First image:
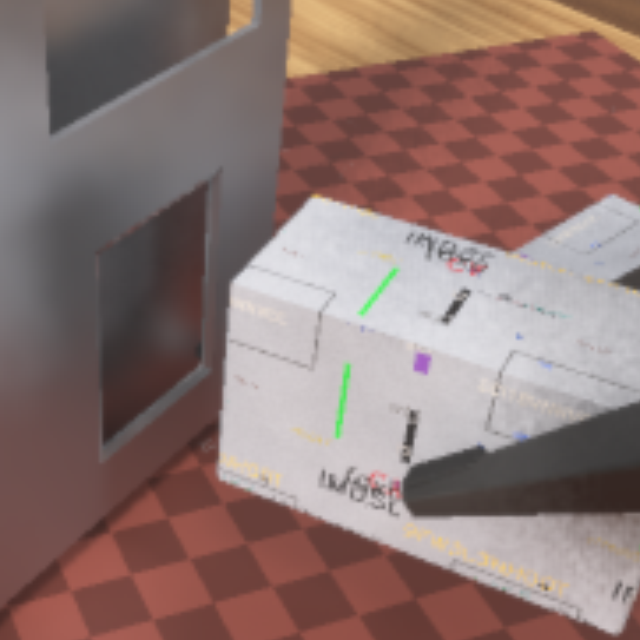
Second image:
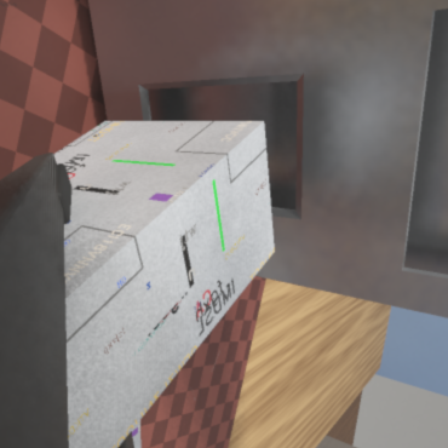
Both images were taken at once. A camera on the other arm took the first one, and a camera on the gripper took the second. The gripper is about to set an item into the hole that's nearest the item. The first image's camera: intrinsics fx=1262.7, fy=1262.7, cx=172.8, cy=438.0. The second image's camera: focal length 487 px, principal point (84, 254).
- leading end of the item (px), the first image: (262, 338)
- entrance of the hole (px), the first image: (160, 318)
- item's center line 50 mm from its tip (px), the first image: (502, 420)
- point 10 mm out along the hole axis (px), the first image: (198, 335)
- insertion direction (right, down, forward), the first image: [-0.80, -0.40, 0.44]
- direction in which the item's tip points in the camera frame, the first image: [-0.87, -0.34, 0.35]
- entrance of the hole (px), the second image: (215, 148)
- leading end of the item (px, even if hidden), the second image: (187, 181)
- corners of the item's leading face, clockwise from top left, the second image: (109, 122), (262, 123), (272, 246), (134, 222)
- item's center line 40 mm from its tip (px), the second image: (97, 260)
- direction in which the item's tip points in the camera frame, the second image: [0.64, -0.54, 0.54]
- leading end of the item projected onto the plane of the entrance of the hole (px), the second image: (229, 154)
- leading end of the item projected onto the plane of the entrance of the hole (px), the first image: (166, 295)
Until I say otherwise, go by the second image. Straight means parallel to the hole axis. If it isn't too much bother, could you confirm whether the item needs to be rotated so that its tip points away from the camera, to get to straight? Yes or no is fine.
Yes
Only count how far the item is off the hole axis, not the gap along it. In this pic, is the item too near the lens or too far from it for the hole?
Too near
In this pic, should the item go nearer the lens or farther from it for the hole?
Farther
